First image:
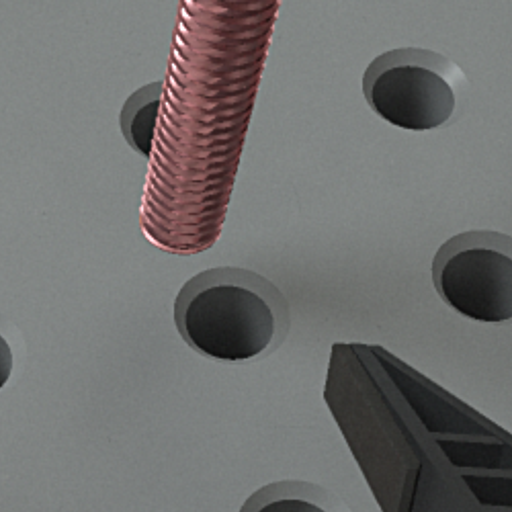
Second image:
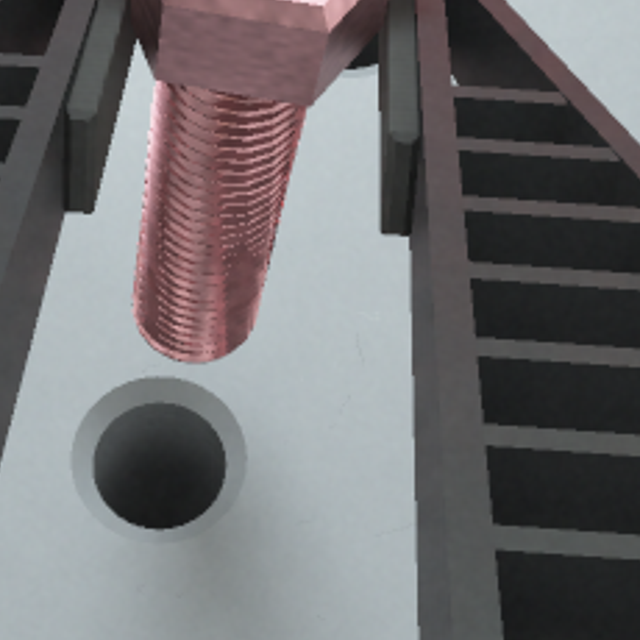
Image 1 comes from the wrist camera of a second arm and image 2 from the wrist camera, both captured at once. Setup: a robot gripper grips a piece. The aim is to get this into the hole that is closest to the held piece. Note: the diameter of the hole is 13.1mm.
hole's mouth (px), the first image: [231, 314]
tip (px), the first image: [179, 224]
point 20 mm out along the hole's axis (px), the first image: [256, 231]
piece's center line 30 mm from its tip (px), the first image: [216, 59]
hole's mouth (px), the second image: [159, 458]
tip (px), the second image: [194, 306]
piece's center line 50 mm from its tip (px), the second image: [238, 56]
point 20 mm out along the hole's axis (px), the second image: [154, 388]
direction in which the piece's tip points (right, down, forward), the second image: [-0.09, 0.37, 0.93]
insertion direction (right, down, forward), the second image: [-0.02, 0.37, 0.93]
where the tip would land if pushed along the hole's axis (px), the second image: [195, 360]
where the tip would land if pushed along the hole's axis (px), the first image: [166, 283]

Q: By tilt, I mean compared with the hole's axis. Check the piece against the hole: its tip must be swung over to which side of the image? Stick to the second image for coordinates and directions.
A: Right

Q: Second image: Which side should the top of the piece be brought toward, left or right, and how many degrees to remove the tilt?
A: Left, 4°

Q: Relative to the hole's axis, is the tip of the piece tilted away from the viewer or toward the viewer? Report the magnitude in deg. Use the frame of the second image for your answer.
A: 0°

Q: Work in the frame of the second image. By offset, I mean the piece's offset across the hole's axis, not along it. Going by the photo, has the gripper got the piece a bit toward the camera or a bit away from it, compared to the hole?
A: A bit away from the camera, 10 mm.
